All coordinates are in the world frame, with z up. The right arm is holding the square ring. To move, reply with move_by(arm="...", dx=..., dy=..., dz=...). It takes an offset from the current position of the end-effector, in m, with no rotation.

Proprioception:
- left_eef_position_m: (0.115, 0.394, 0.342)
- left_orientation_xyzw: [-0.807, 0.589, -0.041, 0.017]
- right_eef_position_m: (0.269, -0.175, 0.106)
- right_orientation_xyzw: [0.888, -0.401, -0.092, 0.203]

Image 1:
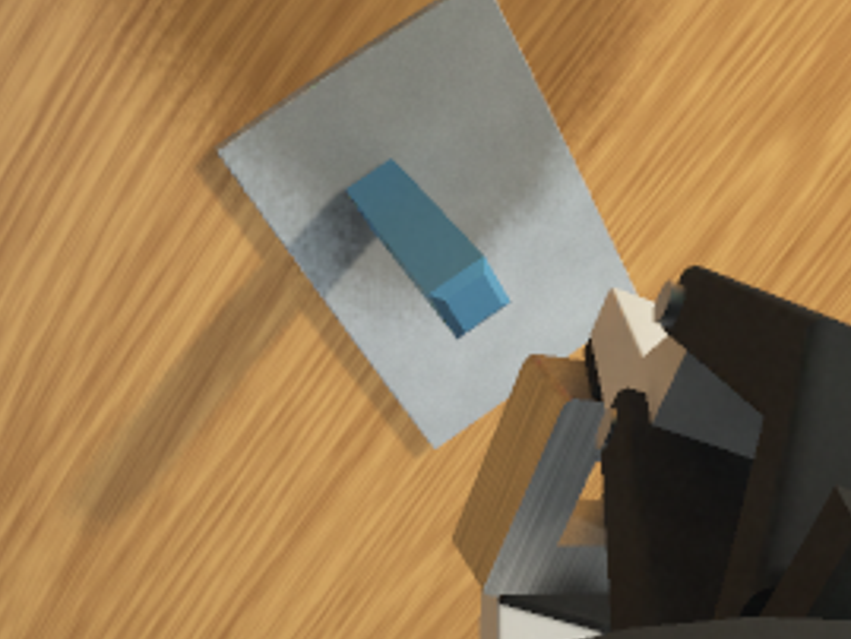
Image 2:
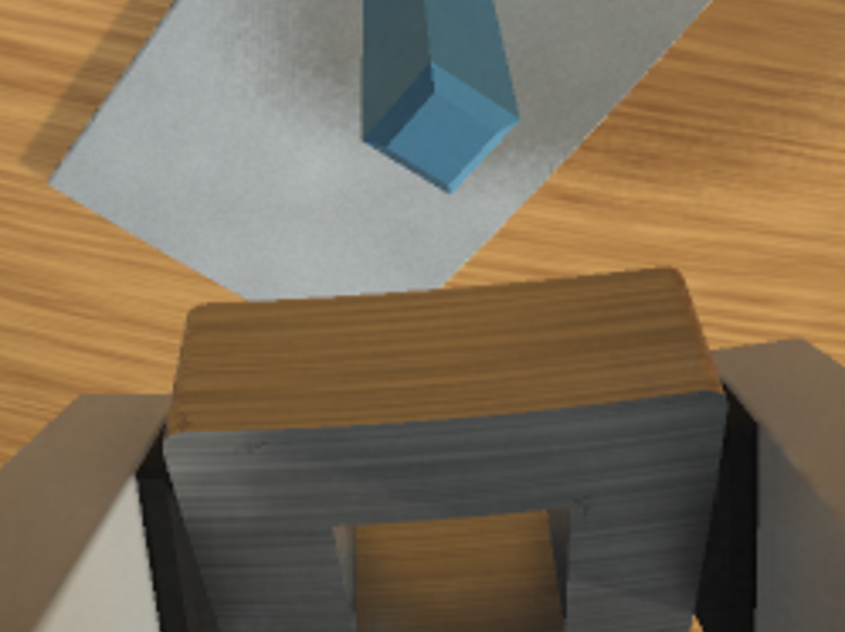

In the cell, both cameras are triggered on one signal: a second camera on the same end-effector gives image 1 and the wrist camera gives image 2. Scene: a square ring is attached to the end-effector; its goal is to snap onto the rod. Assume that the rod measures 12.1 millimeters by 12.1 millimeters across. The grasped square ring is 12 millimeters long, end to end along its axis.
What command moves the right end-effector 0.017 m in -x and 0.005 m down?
move_by(arm="right", dx=-0.017, dy=0.000, dz=-0.005)
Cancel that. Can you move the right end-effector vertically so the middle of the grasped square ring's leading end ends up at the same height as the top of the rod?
move_by(arm="right", dx=0.000, dy=0.000, dz=-0.047)
